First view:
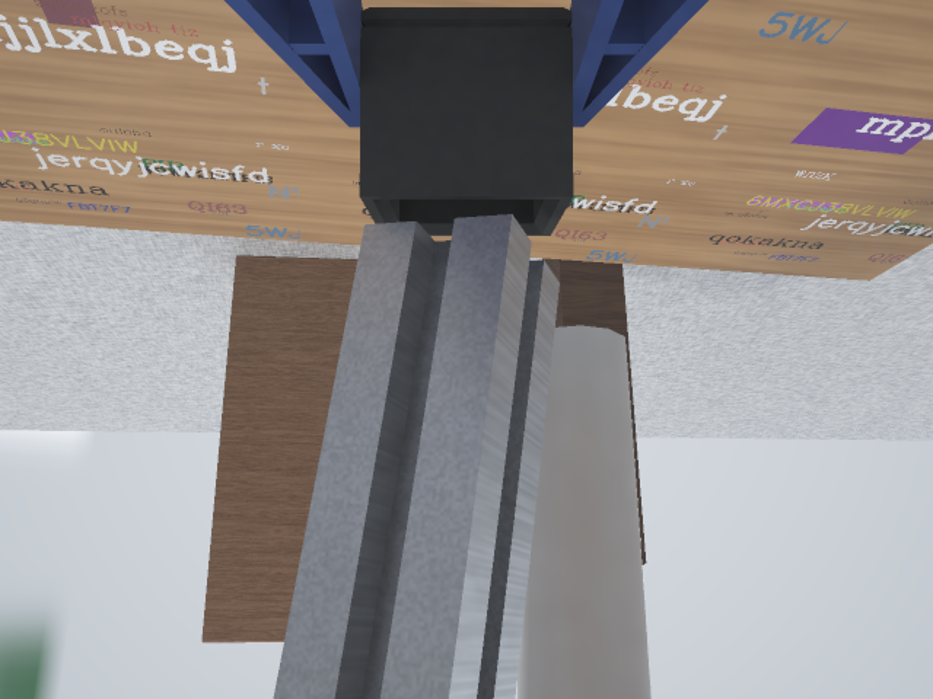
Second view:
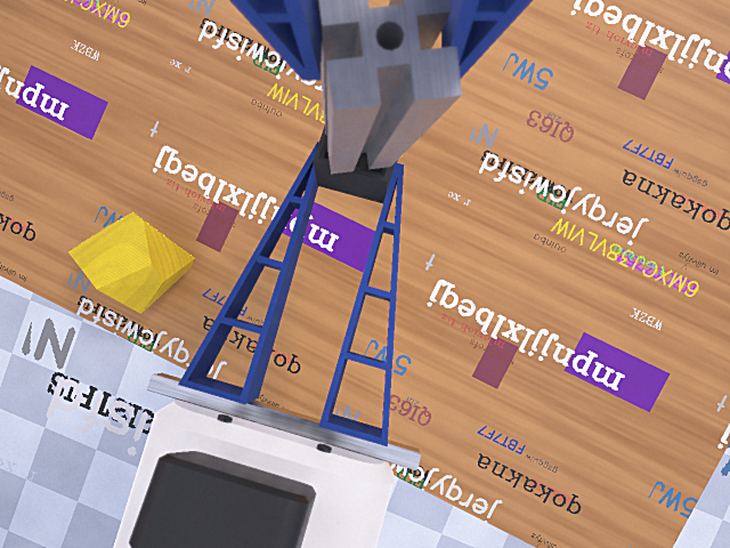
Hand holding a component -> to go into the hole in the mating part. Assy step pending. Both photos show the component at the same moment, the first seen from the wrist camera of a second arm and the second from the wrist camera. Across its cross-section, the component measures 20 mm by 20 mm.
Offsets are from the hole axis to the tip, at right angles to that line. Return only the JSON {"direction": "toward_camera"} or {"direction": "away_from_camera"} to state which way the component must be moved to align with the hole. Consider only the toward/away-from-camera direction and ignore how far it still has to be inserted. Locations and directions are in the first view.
{"direction": "away_from_camera"}
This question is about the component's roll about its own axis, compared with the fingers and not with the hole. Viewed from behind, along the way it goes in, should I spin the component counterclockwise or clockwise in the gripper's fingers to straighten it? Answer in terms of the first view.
clockwise
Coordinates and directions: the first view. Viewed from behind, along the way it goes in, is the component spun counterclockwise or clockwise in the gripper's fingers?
counterclockwise
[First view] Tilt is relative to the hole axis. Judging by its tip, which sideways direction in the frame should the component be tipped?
Left
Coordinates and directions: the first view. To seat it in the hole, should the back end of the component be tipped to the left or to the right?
right
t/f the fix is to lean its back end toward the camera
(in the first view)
false
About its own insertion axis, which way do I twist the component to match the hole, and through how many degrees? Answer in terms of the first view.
Clockwise, through 24 degrees.
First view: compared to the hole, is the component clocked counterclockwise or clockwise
counterclockwise
